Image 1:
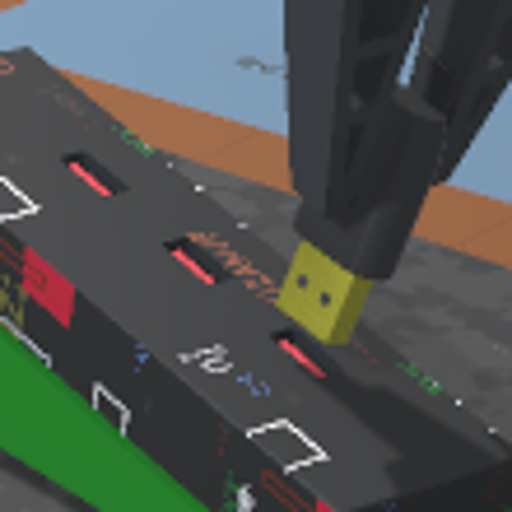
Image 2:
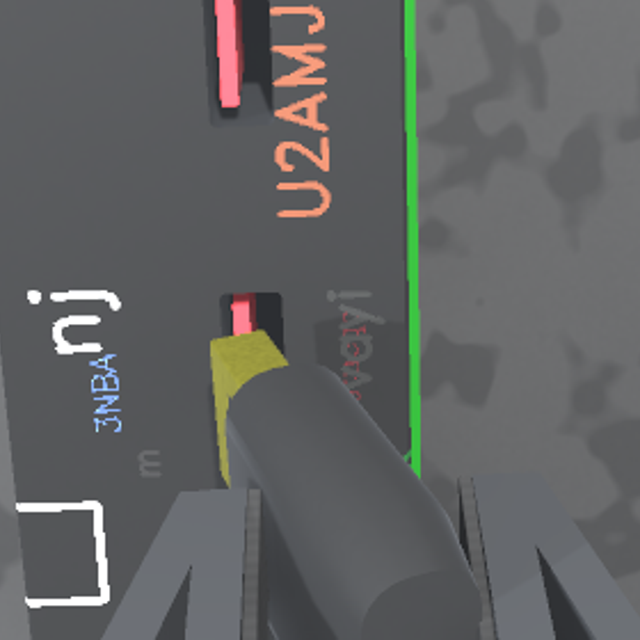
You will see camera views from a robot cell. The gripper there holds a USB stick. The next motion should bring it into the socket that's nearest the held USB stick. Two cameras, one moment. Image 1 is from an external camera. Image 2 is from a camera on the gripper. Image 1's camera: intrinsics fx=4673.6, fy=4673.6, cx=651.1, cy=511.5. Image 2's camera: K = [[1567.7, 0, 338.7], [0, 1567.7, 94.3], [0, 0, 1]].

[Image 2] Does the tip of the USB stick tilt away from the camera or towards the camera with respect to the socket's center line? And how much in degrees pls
away, 4°
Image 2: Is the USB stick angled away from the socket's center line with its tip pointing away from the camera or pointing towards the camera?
away
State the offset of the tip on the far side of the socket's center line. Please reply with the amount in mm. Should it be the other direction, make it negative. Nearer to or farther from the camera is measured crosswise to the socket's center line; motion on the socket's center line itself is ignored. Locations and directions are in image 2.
1
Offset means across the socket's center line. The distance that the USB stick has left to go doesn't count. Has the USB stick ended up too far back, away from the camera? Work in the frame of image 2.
Yes
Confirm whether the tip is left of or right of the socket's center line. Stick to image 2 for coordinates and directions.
left
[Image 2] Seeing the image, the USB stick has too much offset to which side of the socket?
The left
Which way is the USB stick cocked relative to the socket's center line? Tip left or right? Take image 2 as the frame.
left
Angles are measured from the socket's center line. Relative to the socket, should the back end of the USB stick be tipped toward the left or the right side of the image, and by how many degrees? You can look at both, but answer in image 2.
Toward the left side, 18 degrees
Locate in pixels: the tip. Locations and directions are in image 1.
x=310, y=325
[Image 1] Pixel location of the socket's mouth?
x=307, y=351
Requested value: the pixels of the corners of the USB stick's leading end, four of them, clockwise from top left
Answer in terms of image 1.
x=273, y=305, x=295, y=306, x=347, y=346, x=325, y=345
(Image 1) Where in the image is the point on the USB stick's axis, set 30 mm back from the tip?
x=386, y=142
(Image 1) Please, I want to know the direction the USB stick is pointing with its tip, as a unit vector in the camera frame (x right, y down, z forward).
[-0.39, 0.86, 0.32]
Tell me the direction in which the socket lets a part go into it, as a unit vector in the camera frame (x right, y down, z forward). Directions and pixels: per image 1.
[-0.18, 0.81, 0.56]
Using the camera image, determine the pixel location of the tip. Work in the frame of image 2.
x=242, y=402
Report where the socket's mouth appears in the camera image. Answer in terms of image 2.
x=253, y=362
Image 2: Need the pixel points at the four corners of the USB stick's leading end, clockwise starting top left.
x=208, y=339, x=263, y=327, x=274, y=463, x=220, y=475
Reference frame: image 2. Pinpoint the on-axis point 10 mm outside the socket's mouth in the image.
x=250, y=424
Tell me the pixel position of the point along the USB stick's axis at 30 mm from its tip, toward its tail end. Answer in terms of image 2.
x=379, y=614
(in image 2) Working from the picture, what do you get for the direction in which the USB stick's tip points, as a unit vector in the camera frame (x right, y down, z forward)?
[-0.34, -0.26, 0.90]
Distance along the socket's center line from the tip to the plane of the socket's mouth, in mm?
5 mm
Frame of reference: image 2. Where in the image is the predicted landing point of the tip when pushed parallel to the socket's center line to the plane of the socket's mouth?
x=244, y=370
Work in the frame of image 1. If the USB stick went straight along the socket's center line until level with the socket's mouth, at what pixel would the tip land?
x=305, y=355
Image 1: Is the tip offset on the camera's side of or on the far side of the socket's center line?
camera's side
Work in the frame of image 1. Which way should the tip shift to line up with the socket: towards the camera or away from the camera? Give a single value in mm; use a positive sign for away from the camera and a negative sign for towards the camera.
1
